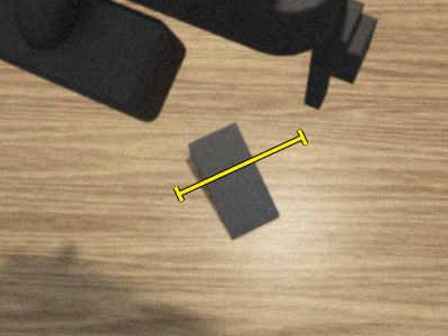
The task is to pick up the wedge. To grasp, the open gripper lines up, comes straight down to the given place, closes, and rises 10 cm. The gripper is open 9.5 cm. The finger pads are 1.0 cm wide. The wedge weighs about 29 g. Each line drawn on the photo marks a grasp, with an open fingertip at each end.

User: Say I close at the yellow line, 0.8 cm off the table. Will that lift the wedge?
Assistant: Yes.
